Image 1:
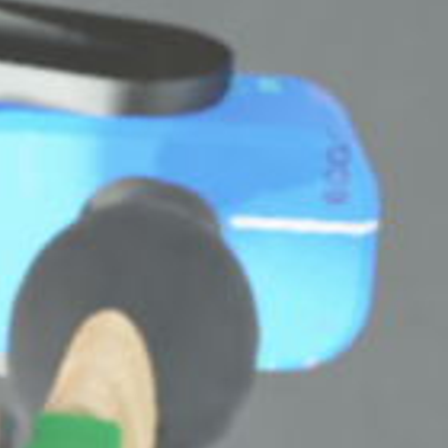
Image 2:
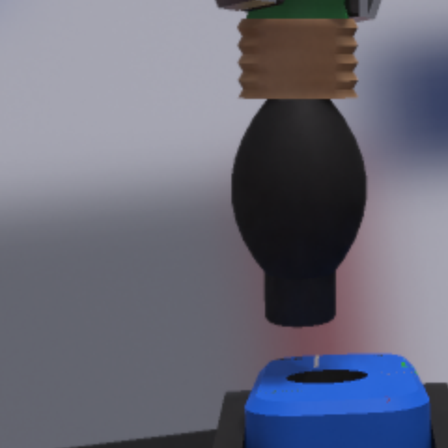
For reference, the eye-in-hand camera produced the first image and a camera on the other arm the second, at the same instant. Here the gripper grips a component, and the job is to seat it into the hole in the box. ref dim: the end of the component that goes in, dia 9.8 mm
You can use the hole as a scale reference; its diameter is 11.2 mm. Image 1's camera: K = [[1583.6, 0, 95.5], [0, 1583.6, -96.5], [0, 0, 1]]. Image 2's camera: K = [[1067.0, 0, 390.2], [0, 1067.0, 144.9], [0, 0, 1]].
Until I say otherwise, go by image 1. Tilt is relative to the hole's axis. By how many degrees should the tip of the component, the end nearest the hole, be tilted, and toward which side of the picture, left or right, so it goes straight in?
10° to the left

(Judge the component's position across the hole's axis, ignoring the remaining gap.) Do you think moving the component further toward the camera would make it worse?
Yes

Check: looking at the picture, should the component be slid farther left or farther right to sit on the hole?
Farther left
